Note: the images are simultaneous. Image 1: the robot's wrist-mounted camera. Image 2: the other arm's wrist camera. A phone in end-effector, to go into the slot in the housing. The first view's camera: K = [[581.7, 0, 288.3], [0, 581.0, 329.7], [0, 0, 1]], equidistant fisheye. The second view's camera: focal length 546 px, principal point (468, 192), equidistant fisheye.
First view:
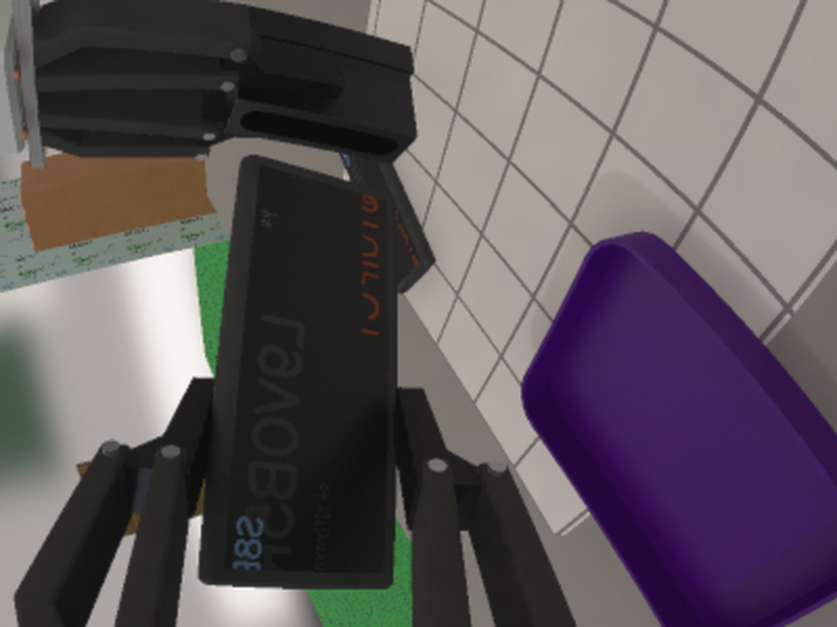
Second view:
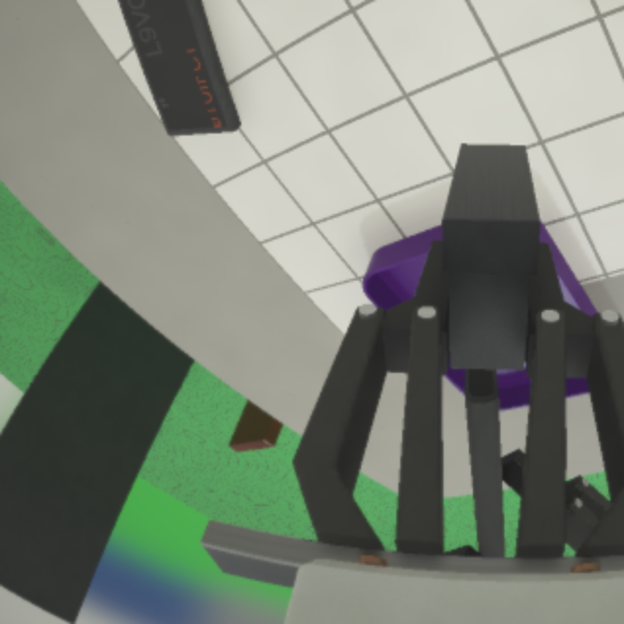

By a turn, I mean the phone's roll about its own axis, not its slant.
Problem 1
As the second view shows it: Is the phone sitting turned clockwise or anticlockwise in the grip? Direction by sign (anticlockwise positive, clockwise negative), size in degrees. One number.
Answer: 22
